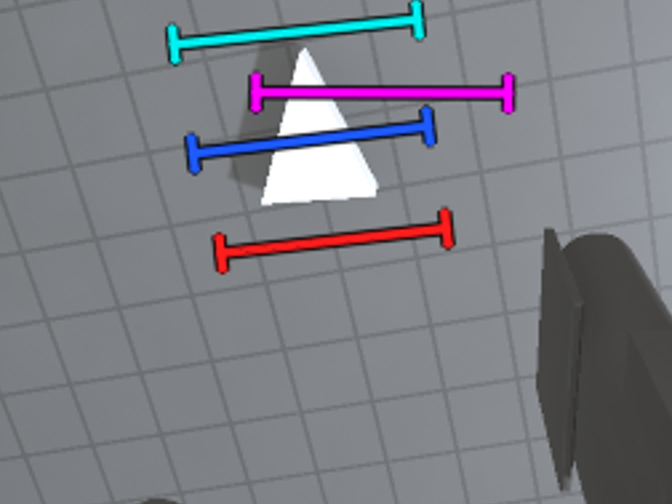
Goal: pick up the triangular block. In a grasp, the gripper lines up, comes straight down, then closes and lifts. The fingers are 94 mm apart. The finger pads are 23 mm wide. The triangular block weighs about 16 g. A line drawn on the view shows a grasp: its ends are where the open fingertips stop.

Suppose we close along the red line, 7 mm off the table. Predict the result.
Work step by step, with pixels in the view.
Open fingertips: [220, 253] and [446, 228]
Way in: clear.
Between the pads: nothing. They close 9 mm to the side of it.
Answer: The fingers miss it, and close on air.
